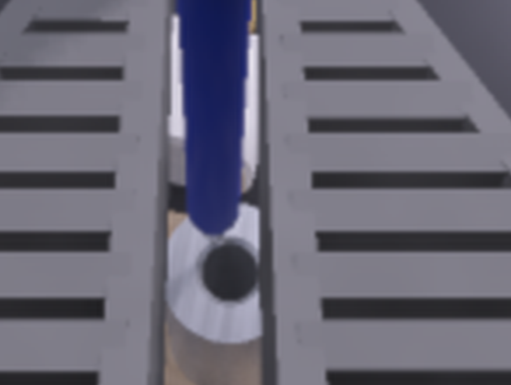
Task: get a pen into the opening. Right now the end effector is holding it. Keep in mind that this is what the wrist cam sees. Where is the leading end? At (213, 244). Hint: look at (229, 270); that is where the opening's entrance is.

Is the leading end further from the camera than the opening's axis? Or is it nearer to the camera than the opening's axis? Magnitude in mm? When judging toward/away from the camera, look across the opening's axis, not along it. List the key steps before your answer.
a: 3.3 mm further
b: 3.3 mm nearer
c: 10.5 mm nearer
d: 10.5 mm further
Leading end at (213, 244), opening at (229, 270)
Gap along the axis ≈ 1.8 mm
Pushed straight in, it lands at (213, 248)
Its miss has a component of 21.5 px further from the camera
Scale that way ≈ 6.53 px/mm
Offset = 21.5 / 6.53 = 3.3 mm
So: a
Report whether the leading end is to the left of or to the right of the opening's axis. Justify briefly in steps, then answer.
Leading end at (213, 244), opening at (229, 270)
Gap along the axis ≈ 1.8 mm
Pushed straight in, it lands at (213, 248)
Its miss has a component of 16.8 px to the left
Scale that way ≈ 6.47 px/mm
Offset = 16.8 / 6.47 = 2.6 mm
So: Left
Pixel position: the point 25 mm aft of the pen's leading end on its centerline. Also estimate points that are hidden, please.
(213, 183)
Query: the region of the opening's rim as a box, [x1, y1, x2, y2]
[201, 241, 258, 299]
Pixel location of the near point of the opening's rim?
(229, 300)
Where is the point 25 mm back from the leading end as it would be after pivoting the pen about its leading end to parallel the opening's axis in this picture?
(213, 185)
